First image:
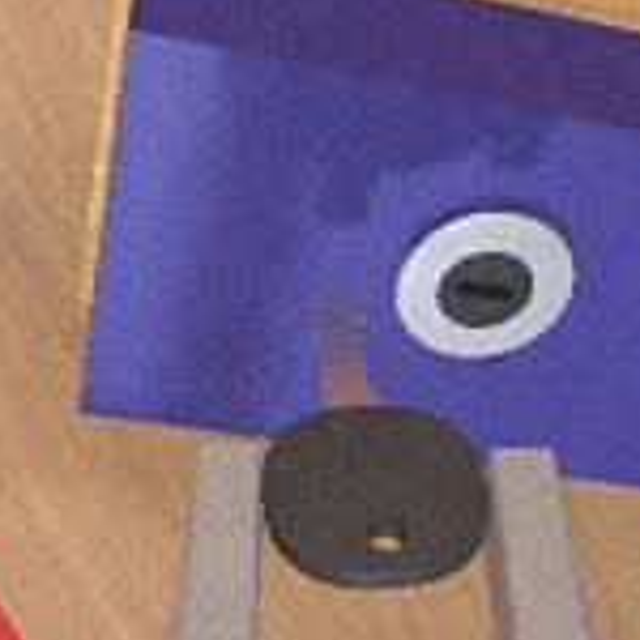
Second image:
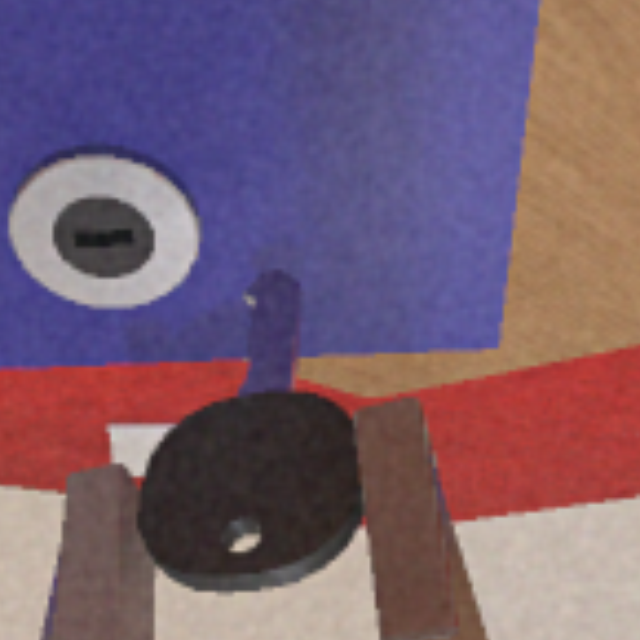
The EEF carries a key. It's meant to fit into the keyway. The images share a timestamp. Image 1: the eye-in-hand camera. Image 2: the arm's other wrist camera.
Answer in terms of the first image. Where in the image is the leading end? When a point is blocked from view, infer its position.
x=334, y=303
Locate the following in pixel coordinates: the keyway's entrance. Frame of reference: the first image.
x=485, y=290
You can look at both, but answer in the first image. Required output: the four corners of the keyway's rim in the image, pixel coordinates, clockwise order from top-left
x=461, y=279, x=514, y=288, x=508, y=302, x=455, y=293
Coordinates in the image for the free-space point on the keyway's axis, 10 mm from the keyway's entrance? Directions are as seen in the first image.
x=497, y=340
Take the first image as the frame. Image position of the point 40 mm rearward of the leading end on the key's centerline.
x=387, y=554
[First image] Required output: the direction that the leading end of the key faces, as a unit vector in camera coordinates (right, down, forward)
[-0.11, -0.73, 0.68]
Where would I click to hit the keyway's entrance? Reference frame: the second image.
x=103, y=238
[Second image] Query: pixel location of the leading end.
x=274, y=276
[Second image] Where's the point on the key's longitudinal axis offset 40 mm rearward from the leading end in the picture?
x=243, y=555
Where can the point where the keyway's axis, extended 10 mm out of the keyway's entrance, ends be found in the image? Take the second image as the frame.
x=95, y=292
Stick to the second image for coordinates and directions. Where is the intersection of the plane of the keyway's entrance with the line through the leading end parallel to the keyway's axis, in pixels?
x=274, y=232
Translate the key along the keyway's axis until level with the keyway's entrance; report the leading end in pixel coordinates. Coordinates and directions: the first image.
x=330, y=262
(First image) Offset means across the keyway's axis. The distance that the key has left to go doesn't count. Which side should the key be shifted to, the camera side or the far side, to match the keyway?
The far side, 9 mm.
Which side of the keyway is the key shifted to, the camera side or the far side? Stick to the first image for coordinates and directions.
The camera side, 9 mm.
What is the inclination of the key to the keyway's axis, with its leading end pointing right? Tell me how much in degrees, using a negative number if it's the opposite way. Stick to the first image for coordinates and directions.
-4.0
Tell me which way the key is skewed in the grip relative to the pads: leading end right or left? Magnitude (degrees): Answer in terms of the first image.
Left, 7.3°
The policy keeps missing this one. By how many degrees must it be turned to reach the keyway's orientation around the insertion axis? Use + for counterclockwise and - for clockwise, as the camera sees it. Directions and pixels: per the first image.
-12.3°
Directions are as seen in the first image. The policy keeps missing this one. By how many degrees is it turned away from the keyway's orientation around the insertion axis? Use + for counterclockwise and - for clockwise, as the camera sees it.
12.3°
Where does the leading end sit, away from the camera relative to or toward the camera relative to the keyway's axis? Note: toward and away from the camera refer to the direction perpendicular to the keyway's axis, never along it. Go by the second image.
Toward
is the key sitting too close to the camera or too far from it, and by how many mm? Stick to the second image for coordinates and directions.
too close to the camera, 3 mm
